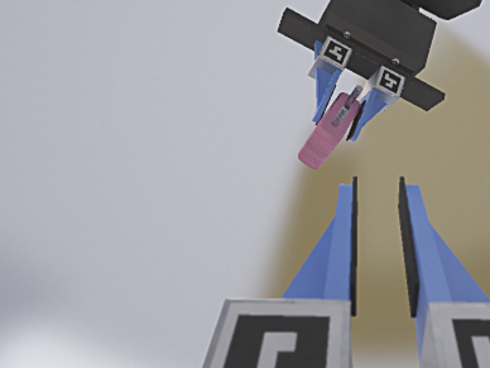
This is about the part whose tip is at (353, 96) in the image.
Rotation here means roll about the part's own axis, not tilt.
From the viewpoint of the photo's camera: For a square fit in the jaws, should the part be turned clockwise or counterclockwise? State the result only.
counterclockwise
